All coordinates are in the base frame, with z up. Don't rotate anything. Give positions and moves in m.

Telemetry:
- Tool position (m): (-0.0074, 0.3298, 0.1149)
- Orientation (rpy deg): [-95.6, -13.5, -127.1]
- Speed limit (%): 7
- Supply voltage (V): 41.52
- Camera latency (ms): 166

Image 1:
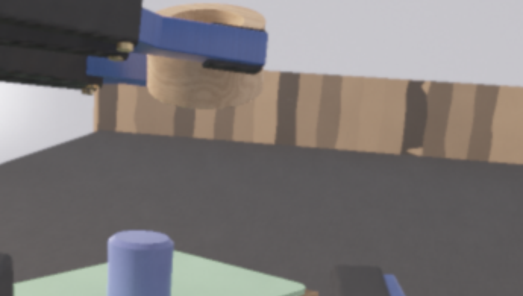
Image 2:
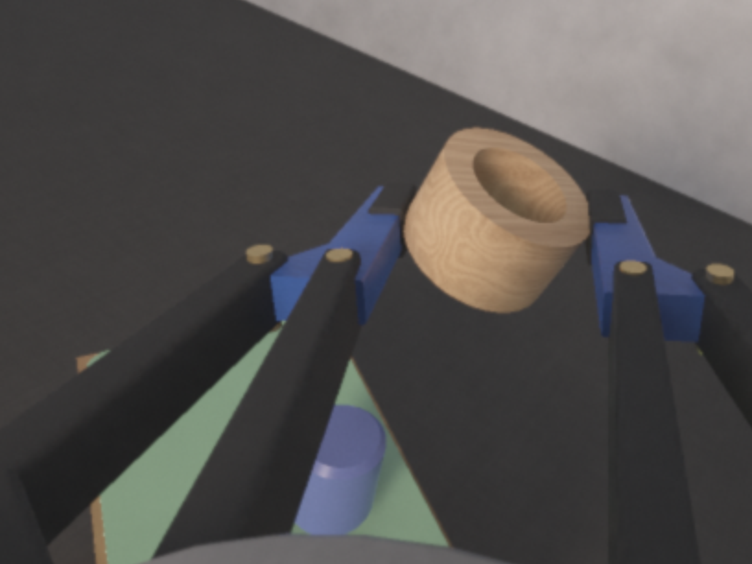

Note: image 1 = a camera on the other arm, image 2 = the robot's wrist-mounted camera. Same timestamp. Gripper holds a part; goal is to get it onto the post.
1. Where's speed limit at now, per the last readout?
7%
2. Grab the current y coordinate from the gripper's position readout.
0.3298
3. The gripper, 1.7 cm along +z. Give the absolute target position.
(-0.0074, 0.3298, 0.1319)
